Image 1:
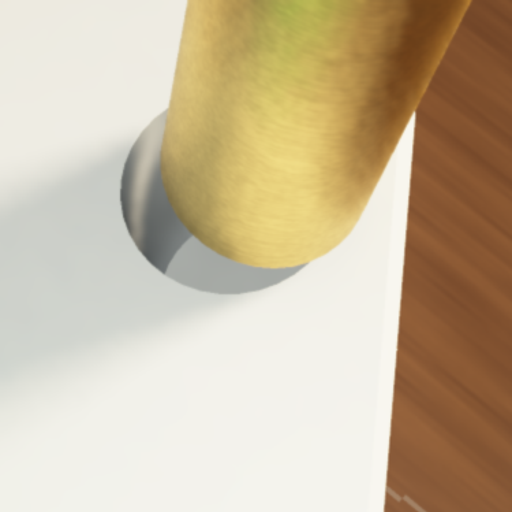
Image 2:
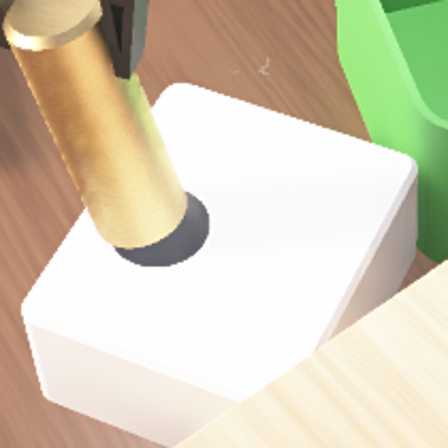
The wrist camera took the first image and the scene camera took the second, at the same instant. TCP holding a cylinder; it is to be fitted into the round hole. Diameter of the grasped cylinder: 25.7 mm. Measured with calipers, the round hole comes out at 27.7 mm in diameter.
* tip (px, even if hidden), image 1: [264, 175]
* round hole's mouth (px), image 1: [231, 189]
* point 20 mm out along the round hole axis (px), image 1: [216, 111]
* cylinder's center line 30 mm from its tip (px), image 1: [306, 49]
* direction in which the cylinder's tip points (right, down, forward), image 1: [-0.21, 0.21, 0.96]
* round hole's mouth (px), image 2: [159, 226]
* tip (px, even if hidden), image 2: [142, 216]
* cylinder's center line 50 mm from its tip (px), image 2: [85, 84]
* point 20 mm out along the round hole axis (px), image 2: [152, 179]
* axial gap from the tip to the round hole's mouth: 3.2 mm
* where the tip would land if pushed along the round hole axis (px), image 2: [143, 223]
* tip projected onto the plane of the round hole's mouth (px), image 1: [265, 186]

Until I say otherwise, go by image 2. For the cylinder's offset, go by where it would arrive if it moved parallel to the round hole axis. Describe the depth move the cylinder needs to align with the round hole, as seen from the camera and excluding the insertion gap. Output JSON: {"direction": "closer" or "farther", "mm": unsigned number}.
{"direction": "closer", "mm": 1.8}

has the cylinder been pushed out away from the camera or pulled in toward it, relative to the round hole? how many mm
pushed out away from the camera, 1.8 mm

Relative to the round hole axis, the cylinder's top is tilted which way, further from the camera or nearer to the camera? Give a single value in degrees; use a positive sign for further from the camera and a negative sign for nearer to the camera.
6

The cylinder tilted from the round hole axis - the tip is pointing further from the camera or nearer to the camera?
nearer

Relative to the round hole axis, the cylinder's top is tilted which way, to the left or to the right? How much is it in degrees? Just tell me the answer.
left, 10 deg
